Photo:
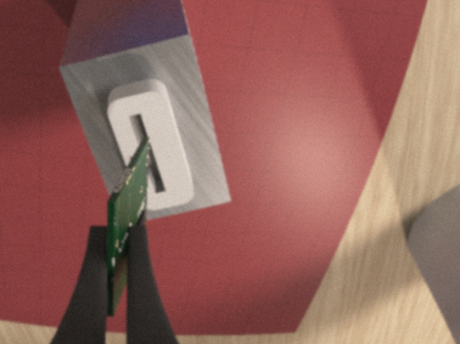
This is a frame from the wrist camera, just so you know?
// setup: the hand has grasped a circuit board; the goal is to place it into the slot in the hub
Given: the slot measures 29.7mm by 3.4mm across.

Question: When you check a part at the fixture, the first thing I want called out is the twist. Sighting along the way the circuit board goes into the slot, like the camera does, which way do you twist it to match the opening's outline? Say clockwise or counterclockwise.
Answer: counterclockwise
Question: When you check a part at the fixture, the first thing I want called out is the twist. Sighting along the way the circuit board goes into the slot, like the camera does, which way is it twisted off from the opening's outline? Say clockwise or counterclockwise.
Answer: clockwise
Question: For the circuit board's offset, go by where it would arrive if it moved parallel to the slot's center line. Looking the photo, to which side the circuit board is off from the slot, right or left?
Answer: Left
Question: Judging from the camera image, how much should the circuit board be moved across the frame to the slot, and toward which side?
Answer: 1.2 mm toward the right
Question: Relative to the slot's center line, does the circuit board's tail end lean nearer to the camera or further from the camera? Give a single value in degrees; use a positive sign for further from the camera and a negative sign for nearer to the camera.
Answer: -18
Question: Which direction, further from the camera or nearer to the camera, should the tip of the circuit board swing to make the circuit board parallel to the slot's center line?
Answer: nearer
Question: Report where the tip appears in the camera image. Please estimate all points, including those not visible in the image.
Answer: (144, 184)
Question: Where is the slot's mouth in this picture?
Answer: (148, 155)
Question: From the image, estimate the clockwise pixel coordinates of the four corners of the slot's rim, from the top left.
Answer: (128, 116), (140, 113), (166, 191), (155, 193)
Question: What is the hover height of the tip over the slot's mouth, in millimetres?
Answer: 13.2 mm
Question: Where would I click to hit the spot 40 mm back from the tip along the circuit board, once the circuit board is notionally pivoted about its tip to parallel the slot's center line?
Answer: (148, 301)
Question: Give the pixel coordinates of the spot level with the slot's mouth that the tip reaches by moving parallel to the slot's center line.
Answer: (144, 156)
